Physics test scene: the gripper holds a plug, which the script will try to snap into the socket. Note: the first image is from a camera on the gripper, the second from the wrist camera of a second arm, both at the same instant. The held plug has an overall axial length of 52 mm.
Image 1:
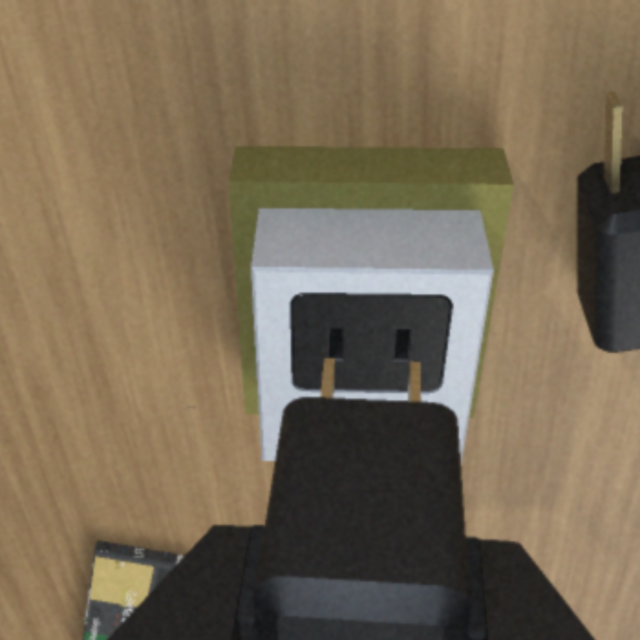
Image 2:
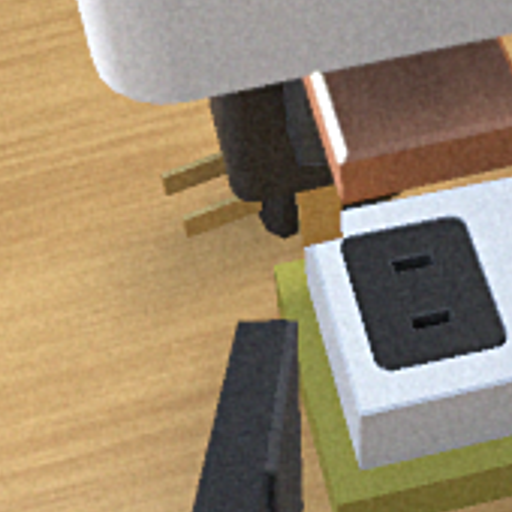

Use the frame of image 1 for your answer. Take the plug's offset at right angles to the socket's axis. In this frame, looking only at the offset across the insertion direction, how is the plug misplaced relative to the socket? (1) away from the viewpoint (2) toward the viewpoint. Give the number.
2

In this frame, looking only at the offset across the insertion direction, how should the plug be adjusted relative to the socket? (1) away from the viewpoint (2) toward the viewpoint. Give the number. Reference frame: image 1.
1

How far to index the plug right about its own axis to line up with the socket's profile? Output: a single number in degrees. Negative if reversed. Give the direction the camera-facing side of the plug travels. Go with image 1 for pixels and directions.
0.6

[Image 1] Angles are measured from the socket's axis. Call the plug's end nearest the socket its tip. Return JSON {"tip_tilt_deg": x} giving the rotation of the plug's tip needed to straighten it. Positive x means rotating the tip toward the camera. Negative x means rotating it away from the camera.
{"tip_tilt_deg": 1.9}

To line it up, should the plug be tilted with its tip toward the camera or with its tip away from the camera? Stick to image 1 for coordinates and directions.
Tilt it 1.9° with its tip toward the camera.

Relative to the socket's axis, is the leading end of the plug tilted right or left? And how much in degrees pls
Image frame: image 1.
right, 2.9°

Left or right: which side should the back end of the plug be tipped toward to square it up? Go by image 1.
Right

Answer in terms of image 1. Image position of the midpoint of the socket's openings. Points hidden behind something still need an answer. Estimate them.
[369, 345]

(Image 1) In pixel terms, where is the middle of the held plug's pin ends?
[371, 374]

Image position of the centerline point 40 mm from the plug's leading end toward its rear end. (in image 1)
[361, 587]

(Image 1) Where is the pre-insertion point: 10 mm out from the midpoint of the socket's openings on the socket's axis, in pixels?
[370, 379]

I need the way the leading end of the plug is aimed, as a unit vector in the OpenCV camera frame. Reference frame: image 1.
[0.09, -0.66, 0.75]

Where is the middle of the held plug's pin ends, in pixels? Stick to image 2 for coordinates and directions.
[312, 208]

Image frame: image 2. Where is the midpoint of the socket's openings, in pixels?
[422, 290]

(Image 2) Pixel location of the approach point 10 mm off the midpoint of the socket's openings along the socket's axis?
[424, 257]

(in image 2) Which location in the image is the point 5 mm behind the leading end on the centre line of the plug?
[310, 189]

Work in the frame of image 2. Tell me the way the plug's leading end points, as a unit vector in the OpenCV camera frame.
[-0.01, 0.54, 0.84]

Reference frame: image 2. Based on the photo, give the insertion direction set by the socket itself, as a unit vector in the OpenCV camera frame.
[-0.02, 0.59, 0.81]

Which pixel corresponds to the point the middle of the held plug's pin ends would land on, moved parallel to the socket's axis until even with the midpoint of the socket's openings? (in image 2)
[318, 317]

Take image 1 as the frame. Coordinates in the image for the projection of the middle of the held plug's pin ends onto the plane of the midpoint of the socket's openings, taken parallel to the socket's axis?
[367, 259]

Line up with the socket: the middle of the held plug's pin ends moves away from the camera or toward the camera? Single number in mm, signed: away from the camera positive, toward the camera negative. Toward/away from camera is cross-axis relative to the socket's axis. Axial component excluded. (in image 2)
6.0

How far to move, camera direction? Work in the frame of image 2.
6.0 mm away from the camera.
